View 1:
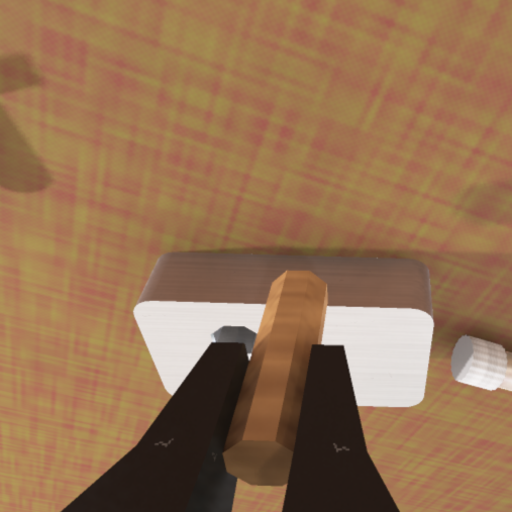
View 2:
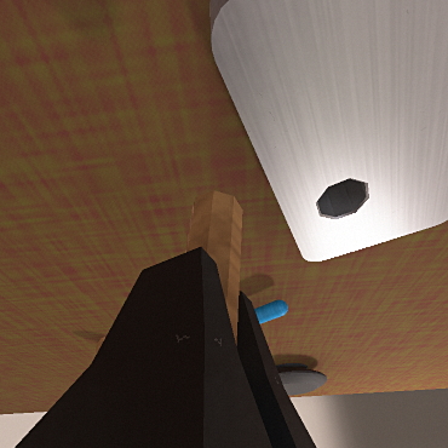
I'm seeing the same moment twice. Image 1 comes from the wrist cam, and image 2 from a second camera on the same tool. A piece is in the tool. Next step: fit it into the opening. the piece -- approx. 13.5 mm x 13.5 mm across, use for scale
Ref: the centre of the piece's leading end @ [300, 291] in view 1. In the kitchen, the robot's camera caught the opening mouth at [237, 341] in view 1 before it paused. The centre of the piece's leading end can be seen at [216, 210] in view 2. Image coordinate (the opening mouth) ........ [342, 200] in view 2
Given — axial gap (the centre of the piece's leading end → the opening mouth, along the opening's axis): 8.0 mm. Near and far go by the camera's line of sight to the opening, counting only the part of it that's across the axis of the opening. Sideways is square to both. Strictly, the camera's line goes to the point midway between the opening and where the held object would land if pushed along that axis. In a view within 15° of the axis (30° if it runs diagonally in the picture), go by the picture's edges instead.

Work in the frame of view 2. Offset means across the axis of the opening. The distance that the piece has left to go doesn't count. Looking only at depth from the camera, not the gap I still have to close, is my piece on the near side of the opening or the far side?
It's on the near side.
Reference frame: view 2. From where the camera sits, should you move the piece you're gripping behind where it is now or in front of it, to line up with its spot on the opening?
Behind
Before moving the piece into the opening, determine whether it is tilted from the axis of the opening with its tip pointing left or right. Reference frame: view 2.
right
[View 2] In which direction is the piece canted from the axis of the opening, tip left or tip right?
right
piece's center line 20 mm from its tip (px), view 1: [286, 355]
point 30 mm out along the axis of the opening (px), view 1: [210, 441]
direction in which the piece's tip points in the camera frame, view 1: [0.04, -0.51, 0.86]
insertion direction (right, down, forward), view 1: [0.03, -0.62, 0.79]
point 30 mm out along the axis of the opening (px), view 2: [373, 279]
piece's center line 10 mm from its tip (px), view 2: [214, 238]
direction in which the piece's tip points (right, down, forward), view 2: [0.07, -0.88, 0.48]
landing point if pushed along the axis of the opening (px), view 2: [215, 192]
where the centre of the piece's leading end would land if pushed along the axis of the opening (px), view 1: [304, 268]
